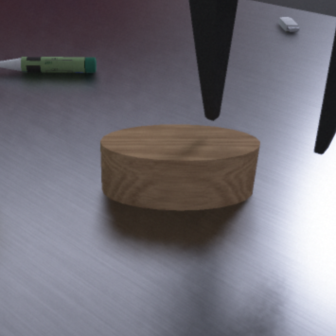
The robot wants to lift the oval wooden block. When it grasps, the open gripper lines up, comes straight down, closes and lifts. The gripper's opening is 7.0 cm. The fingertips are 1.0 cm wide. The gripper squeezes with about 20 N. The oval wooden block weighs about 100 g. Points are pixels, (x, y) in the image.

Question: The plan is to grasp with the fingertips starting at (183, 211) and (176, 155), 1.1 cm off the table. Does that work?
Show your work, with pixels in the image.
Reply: Way in: clear.
The fingers overlap it by 2.9 cm from their tips.
Width at the pads: 5.0 cm
Once gripped, the pads press on it head-on.
Weight: about 100 g
Center of mass: (178, 166), 0.1 cm horizontally from the middle of where it's gripped
The pads can hold that.
Answer: Yes
